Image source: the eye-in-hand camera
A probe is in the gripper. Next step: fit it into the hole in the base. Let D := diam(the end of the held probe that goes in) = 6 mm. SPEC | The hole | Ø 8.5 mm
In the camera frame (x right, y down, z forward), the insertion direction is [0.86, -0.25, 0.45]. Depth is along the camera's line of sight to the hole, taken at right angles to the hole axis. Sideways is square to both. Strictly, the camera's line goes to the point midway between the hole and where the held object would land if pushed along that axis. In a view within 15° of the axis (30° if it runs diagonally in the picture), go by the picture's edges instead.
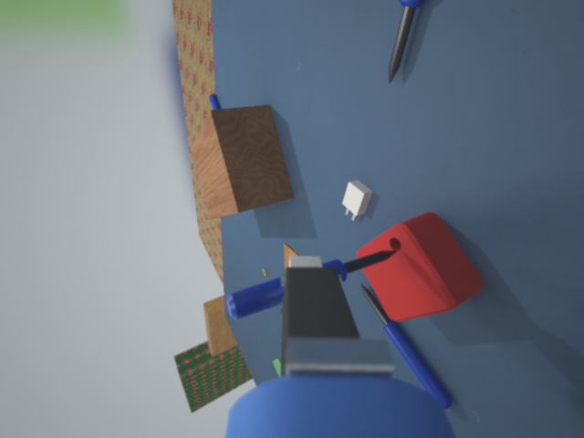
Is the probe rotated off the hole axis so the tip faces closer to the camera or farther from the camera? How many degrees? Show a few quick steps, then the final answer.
Tip at (396, 251)
50 mm back along its center line: (321, 276)
If it were straight, that would be at (328, 282)
The difference has a component of 3.9 px farther from the camera
At about 0.97 px/mm, that's 3.9 / 0.97 = 4.0 mm
Its tail end leans asin(4.0 / 50) = 5° that way, so its tip points closer to the camera
Final answer: Closer, 5°

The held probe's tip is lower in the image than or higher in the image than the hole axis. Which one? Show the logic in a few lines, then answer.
Tip at (396, 251), hole at (395, 244)
Gap along the axis ≈ 3.1 mm
Pushed straight in, it lands at (399, 249)
Its miss has a component of 6.7 px down in the image
Scale that way ≈ 1.77 px/mm
Offset = 6.7 / 1.77 = 3.8 mm
Final answer: Lower

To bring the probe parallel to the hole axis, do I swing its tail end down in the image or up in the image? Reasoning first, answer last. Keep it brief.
Tip at (396, 251)
50 mm back along its center line: (321, 276)
If it were straight, that would be at (328, 282)
The difference has a component of 8.0 px up in the image
At about 2.04 px/mm, that's 8.0 / 2.04 = 3.9 mm
Its tail end leans asin(3.9 / 50) = 4° that way, so its tip points down in the image
Final answer: Down

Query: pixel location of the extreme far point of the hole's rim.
(390, 246)

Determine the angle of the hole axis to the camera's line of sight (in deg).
45°

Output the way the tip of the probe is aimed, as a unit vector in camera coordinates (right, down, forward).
[0.91, -0.21, 0.35]
